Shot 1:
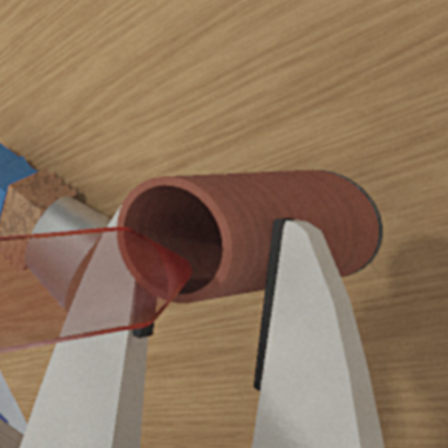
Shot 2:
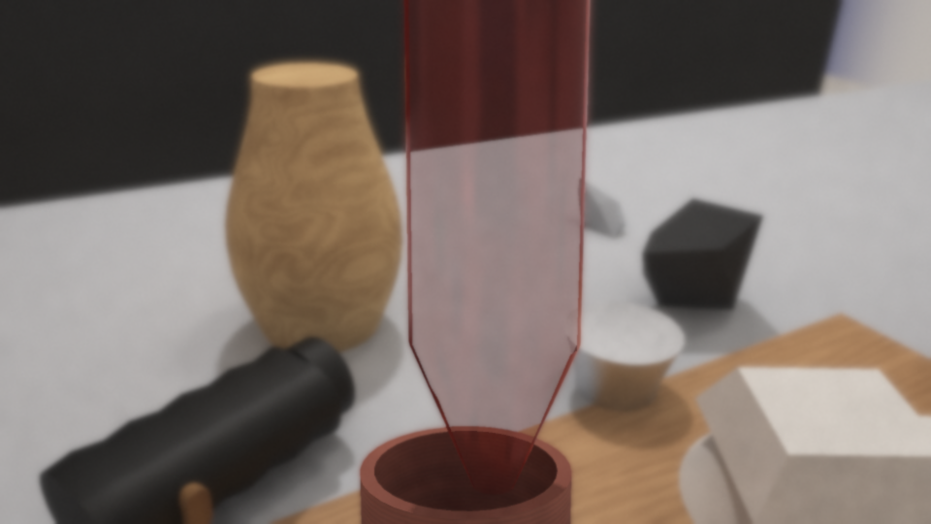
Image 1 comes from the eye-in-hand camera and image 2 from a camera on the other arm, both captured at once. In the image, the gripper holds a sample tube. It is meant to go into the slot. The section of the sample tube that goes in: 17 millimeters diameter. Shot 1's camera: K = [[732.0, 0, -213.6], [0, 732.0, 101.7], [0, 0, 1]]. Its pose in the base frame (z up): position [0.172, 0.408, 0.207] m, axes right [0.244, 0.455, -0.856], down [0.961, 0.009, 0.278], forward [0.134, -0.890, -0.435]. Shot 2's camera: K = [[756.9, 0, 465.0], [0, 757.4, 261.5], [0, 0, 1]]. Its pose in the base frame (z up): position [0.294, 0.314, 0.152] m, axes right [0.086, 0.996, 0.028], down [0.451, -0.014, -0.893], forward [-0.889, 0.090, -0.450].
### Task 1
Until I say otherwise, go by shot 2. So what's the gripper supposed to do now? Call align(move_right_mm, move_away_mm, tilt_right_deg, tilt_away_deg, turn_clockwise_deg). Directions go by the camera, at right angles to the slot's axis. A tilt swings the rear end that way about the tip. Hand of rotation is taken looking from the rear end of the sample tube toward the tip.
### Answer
align(-2.9, 4.6, 0, 0, 0)
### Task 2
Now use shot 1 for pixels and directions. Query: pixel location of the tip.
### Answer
(180, 268)
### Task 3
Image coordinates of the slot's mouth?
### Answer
(169, 239)
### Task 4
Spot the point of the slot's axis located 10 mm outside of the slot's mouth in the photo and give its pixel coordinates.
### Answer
(132, 243)
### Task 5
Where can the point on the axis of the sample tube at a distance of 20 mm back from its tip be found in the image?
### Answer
(103, 279)
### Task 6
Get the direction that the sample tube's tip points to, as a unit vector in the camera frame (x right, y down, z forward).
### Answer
[0.89, 0.02, 0.45]
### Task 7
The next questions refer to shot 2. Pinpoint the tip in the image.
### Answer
(493, 484)
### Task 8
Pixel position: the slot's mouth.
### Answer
(465, 466)
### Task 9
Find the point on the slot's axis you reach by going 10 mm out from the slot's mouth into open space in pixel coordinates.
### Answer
(465, 377)
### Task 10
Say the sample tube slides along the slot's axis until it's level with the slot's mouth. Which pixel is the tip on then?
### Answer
(493, 486)
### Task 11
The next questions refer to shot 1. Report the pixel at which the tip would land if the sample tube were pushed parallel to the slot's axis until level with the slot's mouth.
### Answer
(181, 268)
